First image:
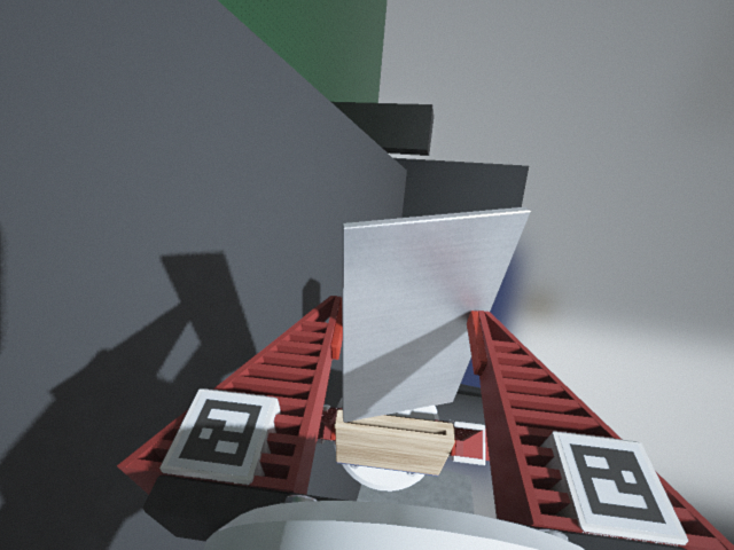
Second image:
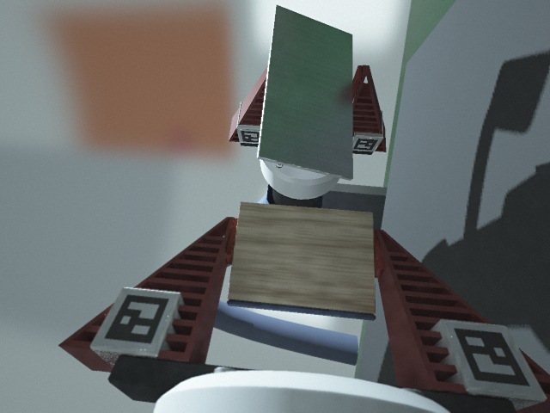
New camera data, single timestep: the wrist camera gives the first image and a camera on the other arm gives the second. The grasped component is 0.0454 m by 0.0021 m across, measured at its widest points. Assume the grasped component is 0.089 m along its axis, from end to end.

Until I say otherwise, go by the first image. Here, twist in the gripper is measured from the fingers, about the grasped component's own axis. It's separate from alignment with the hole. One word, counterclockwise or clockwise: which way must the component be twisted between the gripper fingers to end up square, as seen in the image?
clockwise
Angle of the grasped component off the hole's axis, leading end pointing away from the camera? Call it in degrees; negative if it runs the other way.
0
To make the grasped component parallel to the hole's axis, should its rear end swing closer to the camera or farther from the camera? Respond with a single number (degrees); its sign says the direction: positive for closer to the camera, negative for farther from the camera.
0
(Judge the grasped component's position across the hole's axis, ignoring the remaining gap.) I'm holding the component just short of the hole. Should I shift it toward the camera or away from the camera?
I should shift it away from the camera.
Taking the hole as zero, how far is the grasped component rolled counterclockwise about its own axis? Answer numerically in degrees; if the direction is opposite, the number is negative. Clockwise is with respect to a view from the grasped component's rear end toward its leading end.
18
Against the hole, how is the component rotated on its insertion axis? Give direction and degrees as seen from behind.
Anticlockwise 18°
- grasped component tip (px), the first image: [398, 409]
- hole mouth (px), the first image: [394, 426]
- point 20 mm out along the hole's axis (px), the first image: [399, 403]
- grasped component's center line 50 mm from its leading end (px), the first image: [416, 328]
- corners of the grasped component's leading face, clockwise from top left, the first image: [342, 417], [450, 397], [452, 402], [343, 422]
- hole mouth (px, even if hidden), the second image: [304, 210]
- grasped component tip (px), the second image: [306, 169]
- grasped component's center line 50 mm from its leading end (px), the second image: [311, 79]
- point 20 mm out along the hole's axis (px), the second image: [307, 166]
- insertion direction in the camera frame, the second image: [-0.09, 0.95, -0.30]
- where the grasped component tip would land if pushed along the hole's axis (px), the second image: [304, 212]
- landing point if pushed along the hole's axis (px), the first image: [393, 432]
